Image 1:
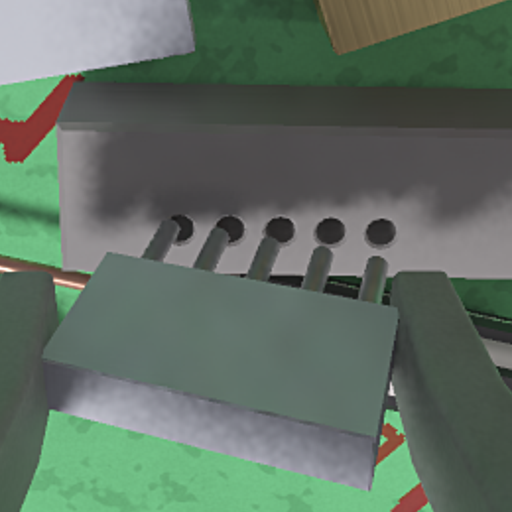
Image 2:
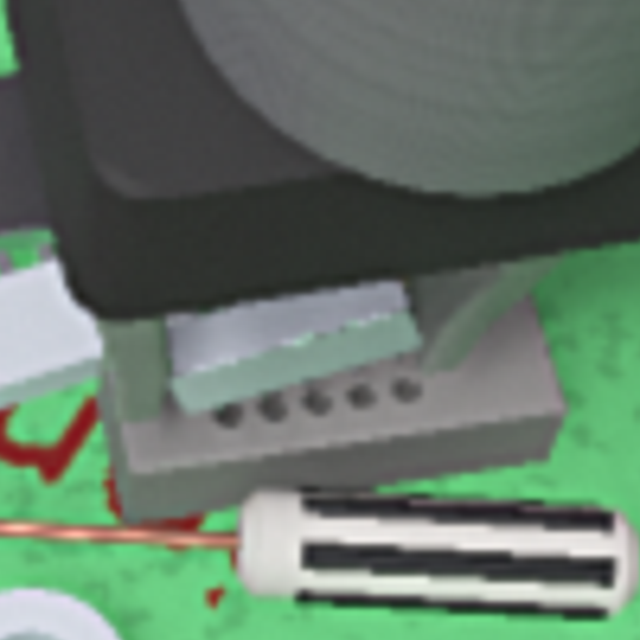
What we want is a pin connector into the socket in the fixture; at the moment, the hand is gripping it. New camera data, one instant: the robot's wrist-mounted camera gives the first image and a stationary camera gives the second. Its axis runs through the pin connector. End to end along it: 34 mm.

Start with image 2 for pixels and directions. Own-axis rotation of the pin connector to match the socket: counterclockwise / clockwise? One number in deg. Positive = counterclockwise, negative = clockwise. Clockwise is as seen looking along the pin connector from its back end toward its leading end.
-1

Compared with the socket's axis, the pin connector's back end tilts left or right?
Left

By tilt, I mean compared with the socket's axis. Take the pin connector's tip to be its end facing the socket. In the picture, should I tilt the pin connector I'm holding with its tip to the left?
Yes

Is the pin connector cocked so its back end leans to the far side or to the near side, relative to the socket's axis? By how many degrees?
Near side, 17 degrees

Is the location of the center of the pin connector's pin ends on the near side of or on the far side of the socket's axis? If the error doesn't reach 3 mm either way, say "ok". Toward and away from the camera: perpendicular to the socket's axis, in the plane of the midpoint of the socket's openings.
ok

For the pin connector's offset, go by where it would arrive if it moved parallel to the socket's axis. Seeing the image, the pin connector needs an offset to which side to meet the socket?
The right

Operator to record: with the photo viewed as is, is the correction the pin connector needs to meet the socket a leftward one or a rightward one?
Rightward
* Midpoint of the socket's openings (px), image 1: (280, 231)
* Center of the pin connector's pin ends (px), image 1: (270, 245)
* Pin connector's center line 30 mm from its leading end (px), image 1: (209, 395)
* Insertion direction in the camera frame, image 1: [0.01, -0.34, 0.94]
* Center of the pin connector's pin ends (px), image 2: (309, 377)
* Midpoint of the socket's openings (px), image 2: (318, 401)
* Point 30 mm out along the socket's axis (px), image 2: (340, 312)
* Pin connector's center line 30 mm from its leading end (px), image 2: (283, 327)
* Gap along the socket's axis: 7 mm
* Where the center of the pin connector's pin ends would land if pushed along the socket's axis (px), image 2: (304, 396)
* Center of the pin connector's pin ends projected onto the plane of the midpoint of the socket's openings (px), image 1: (267, 224)
